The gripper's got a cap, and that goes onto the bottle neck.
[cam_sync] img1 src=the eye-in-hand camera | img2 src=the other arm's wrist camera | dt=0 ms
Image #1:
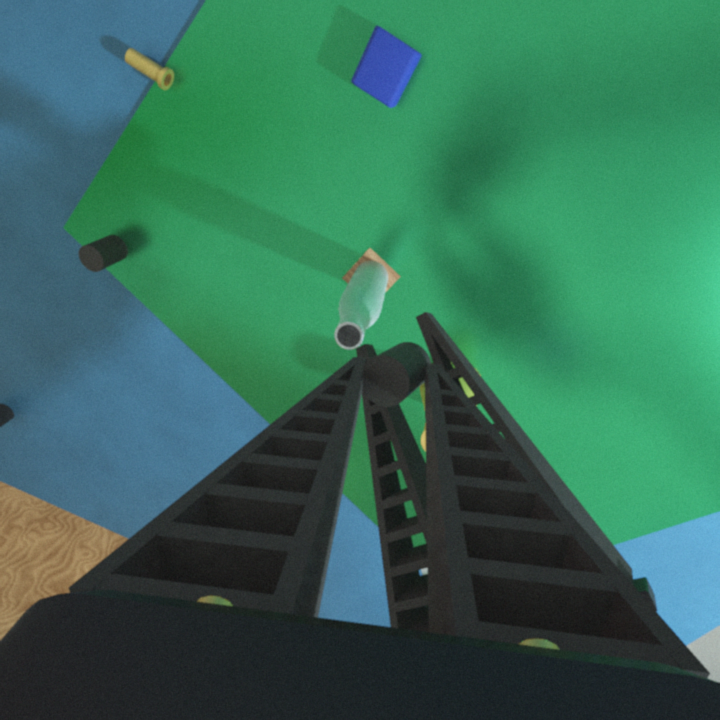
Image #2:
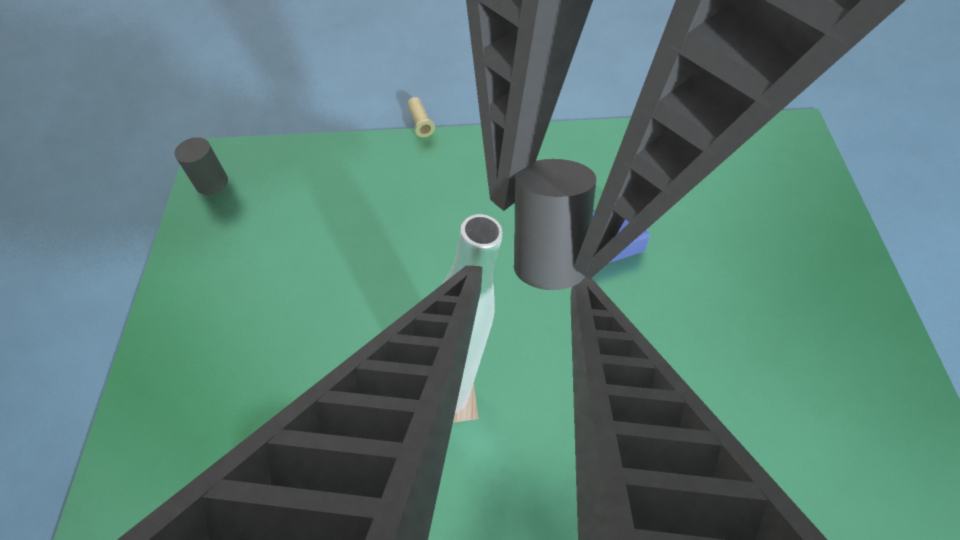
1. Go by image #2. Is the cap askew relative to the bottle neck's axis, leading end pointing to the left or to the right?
Right
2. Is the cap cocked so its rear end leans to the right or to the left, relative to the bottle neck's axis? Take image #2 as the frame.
Left
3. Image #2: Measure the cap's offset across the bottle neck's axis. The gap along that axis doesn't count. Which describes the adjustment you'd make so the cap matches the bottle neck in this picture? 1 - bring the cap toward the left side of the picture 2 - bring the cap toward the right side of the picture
1
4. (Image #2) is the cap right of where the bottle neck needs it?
yes
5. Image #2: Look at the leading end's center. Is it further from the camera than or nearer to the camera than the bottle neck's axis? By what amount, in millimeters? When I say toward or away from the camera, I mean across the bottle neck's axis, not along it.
Nearer, 14.6 mm
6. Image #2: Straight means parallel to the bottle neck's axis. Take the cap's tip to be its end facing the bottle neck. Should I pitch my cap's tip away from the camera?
Yes.
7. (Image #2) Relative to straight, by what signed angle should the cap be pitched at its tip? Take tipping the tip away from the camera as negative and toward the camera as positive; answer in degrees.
-16°
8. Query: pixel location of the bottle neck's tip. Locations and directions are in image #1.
[348, 336]
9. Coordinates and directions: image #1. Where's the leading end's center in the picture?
[408, 364]
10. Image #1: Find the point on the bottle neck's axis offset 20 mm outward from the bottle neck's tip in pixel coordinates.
[341, 356]
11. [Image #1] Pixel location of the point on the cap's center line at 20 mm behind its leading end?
[387, 378]
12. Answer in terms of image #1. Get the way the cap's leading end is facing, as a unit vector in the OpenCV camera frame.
[0.42, -0.22, 0.88]
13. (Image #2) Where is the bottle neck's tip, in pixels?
[482, 230]
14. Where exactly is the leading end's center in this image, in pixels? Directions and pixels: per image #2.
[550, 268]
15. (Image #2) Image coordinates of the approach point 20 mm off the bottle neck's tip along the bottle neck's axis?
[494, 175]
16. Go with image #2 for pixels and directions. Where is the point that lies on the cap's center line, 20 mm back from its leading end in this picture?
[554, 189]
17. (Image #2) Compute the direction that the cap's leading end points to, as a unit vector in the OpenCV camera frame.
[0.02, 0.80, 0.59]
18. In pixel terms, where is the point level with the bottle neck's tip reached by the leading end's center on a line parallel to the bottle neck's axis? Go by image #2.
[538, 296]
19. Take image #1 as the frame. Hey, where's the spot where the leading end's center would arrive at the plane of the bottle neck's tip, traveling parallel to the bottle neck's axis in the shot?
[409, 352]
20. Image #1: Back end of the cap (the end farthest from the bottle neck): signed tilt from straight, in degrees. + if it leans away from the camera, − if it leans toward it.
-5°
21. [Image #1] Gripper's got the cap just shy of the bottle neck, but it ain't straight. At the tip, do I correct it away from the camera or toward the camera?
Toward
